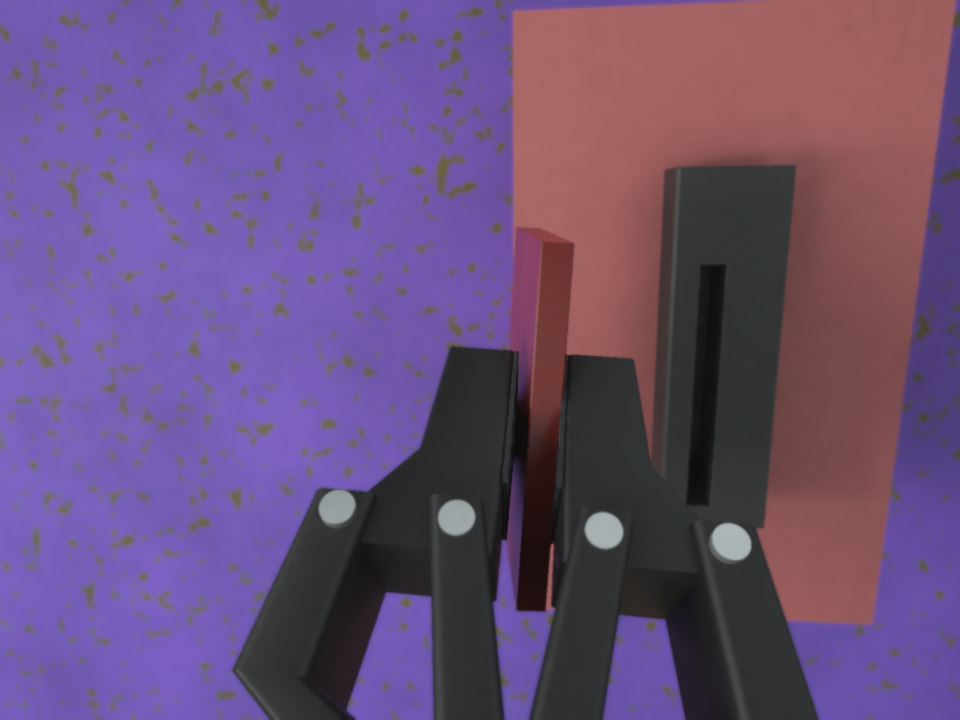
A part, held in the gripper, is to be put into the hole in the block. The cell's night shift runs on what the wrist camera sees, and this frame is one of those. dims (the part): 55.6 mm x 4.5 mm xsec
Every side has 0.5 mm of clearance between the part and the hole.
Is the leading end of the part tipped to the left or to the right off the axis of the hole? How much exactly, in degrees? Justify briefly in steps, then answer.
Leading end at (518, 371)
30 mm back along its center line: (536, 419)
If it were straight, that would be at (509, 419)
The difference has a component of 27.2 px to the right
At about 6.46 px/mm, that's 27.2 / 6.46 = 4.2 mm
Its tail end leans asin(4.2 / 30) = 8° that way, so its leading end points to the left
Final answer: 8° left

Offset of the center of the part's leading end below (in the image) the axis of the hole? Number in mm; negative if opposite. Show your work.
Leading end at (518, 371), hole at (705, 390)
Gap along the axis ≈ 23.3 mm
Pushed straight in, it lands at (523, 345)
Its miss has a component of 40.5 px toward the top of the picture
Scale that way ≈ 4.26 px/mm
Offset = 40.5 / 4.26 = 9.5 mm
Final answer: -9.5

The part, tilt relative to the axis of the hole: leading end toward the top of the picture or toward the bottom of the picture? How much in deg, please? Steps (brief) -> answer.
Leading end at (518, 371)
30 mm back along its center line: (536, 419)
If it were straight, that would be at (509, 419)
The difference has a component of 0.0 px toward the bottom of the picture
At about 6.14 px/mm, that's 0.0 / 6.14 = 0.0 mm
Its tail end leans asin(0.0 / 30) = 0° that way
Final answer: 0°

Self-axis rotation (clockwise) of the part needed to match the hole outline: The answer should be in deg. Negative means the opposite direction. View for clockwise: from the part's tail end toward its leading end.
-4

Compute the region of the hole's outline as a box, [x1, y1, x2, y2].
[686, 265, 726, 506]

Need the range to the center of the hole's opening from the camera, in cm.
16.6 cm

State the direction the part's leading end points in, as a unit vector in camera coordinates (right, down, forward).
[-0.04, -0.24, 0.97]

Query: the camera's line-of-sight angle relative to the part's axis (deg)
16

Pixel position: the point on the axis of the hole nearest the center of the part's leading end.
(730, 424)
